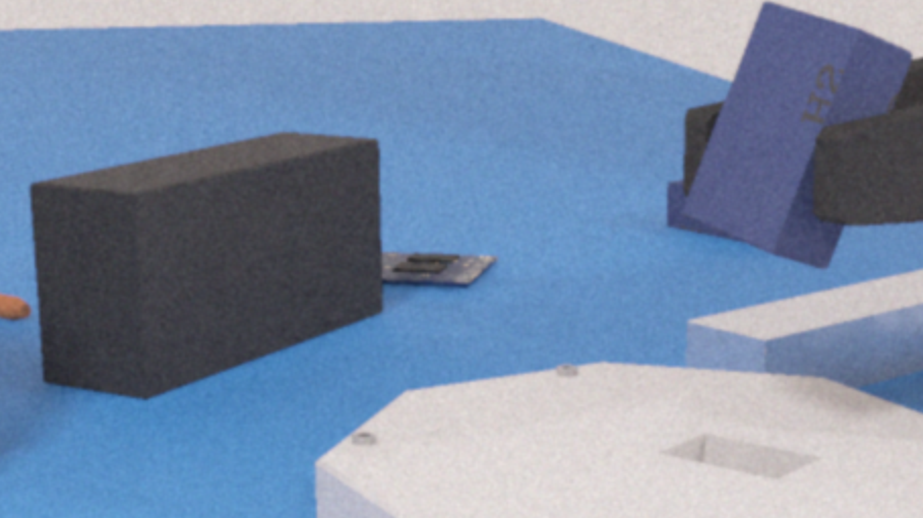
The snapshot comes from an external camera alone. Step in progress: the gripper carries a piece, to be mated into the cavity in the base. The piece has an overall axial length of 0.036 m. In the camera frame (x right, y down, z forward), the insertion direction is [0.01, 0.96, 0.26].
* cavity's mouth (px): (738, 449)
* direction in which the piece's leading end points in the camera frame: [-0.34, 0.92, 0.18]
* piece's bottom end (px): (753, 242)
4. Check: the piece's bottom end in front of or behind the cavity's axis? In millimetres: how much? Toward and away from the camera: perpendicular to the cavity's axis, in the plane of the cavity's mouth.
in front, 3.5 mm
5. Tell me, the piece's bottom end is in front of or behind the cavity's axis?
in front
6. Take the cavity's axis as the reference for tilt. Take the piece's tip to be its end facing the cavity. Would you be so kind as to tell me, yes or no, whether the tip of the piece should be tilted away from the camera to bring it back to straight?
Yes
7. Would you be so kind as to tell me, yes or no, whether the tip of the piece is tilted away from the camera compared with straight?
No
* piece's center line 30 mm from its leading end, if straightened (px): (759, 52)
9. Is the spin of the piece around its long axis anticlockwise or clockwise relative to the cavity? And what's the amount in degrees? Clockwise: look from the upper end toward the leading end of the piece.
clockwise, 12°
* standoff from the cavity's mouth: 35.7 mm
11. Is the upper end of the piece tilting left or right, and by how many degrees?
Right, 20 degrees
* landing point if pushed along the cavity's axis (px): (746, 456)
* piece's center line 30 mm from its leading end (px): (823, 63)
